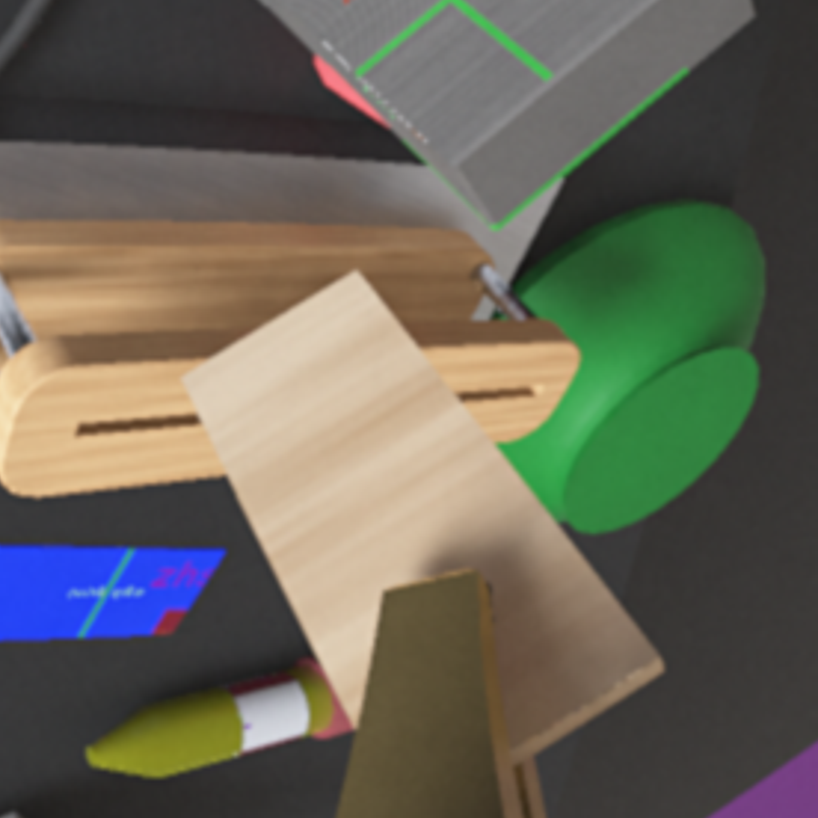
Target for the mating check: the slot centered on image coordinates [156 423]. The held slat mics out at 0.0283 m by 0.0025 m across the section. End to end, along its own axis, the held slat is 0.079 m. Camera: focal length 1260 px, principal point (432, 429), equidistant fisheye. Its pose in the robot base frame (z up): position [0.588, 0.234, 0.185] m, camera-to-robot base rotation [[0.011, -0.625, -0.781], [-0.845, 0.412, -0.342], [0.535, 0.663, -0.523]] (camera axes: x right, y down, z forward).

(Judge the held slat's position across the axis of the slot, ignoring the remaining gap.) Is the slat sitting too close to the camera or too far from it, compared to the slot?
Too close

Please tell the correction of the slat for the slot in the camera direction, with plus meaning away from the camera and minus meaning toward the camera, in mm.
+24.0 mm

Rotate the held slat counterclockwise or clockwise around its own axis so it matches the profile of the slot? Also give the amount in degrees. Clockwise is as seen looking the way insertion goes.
Clockwise, 43 deg

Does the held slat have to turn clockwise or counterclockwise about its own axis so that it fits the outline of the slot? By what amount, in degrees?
Clockwise, 43 deg

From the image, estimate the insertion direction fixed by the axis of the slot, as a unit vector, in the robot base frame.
[0.00, 0.00, -1.00]

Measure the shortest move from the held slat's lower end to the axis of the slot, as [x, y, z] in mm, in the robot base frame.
[-29.0, 15.0, 0.0]

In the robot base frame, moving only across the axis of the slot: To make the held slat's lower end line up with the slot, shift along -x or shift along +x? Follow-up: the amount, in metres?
-x, 0.0290 m

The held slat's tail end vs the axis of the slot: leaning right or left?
Left

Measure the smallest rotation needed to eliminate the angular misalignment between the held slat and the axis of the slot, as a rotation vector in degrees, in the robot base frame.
[8, -14, 0]

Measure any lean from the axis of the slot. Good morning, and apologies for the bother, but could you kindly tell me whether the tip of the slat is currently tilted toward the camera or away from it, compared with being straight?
Away

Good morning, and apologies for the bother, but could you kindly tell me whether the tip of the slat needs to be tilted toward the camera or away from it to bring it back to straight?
Toward

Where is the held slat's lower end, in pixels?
(272, 329)

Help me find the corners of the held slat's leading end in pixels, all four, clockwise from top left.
(180, 376), (356, 269), (363, 282), (188, 388)

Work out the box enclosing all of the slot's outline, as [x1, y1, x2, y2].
[73, 410, 233, 437]

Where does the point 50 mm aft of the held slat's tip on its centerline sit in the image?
(413, 554)

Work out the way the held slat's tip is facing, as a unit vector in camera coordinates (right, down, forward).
[-0.40, -0.55, 0.73]

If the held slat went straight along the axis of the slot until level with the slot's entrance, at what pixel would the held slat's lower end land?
(218, 256)
